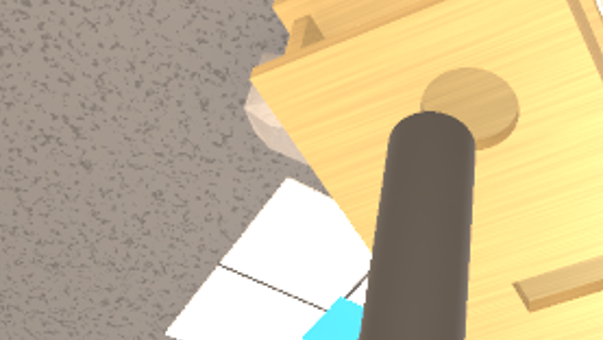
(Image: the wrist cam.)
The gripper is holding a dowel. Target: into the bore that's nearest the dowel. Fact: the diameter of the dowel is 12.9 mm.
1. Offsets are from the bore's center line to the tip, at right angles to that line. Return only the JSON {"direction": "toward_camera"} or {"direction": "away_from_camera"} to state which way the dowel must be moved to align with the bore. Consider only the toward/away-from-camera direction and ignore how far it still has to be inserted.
{"direction": "away_from_camera"}

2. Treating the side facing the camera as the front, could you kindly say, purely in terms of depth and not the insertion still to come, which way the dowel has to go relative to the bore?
Toward the back

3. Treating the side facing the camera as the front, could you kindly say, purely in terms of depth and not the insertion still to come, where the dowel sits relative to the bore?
In front of it

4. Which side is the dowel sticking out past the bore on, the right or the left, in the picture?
left
